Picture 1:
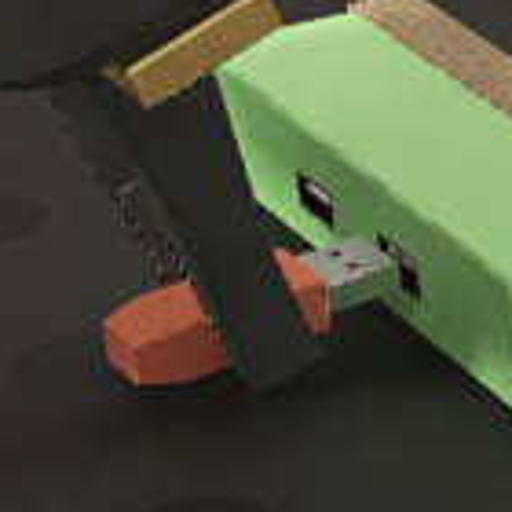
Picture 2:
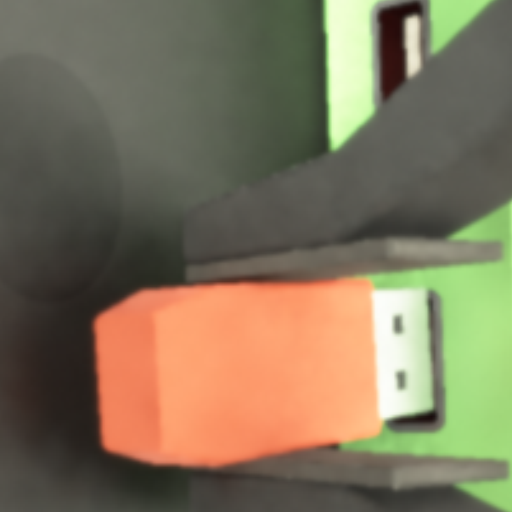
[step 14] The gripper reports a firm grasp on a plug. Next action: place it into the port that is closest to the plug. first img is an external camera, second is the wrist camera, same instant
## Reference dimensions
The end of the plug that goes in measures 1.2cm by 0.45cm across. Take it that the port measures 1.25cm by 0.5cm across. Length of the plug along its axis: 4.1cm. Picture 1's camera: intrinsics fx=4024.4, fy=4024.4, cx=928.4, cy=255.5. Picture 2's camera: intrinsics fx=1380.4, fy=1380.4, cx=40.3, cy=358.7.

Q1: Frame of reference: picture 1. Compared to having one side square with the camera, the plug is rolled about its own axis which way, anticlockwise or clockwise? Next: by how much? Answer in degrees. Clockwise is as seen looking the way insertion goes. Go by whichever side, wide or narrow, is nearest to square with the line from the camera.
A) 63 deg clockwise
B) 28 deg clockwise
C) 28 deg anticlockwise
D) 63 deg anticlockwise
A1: B

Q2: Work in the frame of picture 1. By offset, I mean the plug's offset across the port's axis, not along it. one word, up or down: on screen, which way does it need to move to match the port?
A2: down

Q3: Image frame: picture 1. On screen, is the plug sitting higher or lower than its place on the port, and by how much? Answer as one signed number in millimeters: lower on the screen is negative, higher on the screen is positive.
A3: +1.4 mm

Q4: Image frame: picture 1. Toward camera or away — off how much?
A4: 0.7 mm away from the camera.

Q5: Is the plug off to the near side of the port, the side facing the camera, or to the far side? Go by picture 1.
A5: far

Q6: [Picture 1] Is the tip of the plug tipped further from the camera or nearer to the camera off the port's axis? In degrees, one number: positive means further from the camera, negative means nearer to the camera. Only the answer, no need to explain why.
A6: 1

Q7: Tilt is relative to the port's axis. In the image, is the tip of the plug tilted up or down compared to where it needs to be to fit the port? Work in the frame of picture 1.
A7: up

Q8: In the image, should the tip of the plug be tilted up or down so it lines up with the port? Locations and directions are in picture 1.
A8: down

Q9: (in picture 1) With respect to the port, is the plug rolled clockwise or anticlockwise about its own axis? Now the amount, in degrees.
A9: 1 deg clockwise
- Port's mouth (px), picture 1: x=398, y=266
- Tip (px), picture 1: x=381, y=261
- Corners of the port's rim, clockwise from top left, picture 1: x=379, y=236, x=415, y=265, x=418, y=296, x=382, y=268
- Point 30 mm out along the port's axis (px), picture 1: x=203, y=317
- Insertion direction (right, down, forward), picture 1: [0.85, -0.24, 0.47]
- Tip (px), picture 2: x=410, y=349
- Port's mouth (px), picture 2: x=412, y=361
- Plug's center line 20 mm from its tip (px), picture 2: x=289, y=363
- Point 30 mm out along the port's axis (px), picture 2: x=240, y=365
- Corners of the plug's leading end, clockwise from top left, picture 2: x=387, y=289, x=427, y=286, x=434, y=410, x=393, y=409
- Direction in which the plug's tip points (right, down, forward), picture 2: [0.72, -0.07, 0.69]
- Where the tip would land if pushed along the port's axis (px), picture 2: x=420, y=349
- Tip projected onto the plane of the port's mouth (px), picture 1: x=394, y=257
